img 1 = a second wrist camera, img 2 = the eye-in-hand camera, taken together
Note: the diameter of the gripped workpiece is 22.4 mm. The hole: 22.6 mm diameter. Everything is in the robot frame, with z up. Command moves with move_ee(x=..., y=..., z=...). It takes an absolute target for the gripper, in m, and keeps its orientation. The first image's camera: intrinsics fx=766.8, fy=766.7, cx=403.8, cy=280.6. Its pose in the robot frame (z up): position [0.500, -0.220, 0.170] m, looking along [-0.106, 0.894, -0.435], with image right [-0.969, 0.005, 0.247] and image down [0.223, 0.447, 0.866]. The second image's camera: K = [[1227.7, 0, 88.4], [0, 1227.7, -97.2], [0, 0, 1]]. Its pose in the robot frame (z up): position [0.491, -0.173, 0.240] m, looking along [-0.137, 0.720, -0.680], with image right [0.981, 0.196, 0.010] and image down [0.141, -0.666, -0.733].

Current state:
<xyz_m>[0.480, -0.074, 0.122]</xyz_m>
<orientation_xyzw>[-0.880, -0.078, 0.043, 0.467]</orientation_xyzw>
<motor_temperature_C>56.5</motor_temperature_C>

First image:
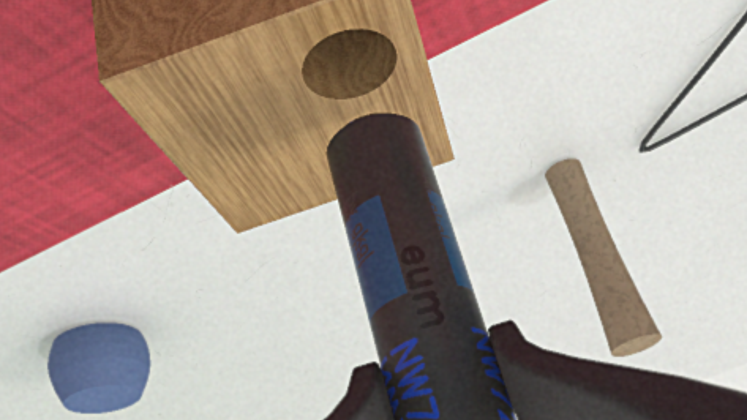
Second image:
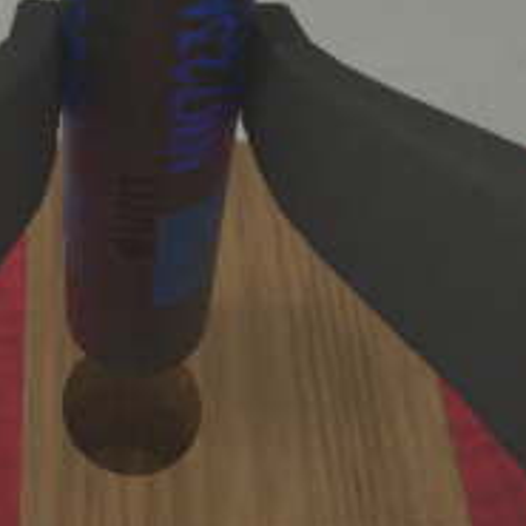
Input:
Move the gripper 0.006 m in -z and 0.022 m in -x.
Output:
move_ee(x=0.458, y=-0.074, z=0.116)
